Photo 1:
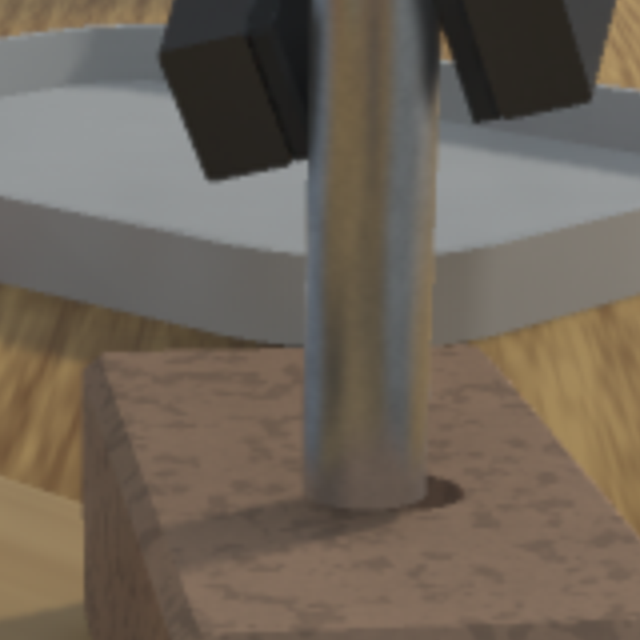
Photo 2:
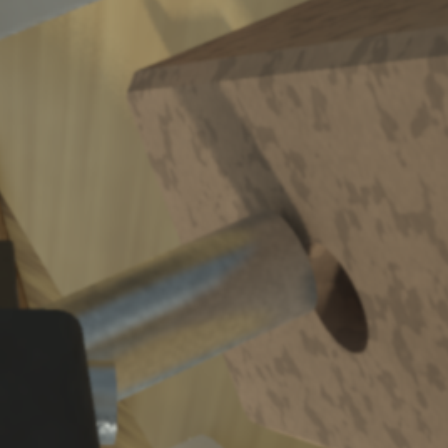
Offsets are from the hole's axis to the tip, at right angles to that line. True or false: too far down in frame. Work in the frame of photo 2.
False

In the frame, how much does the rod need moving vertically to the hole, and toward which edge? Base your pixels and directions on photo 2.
5 mm, toward the bottom edge

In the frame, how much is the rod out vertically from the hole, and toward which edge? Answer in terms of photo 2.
5 mm, toward the top edge

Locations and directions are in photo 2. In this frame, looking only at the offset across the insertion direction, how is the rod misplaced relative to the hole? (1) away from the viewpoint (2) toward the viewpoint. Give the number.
1

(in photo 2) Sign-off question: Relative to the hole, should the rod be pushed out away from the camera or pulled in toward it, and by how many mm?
In toward the camera, 3 mm

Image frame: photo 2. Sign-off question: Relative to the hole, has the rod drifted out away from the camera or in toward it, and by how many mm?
Out away from the camera, 3 mm
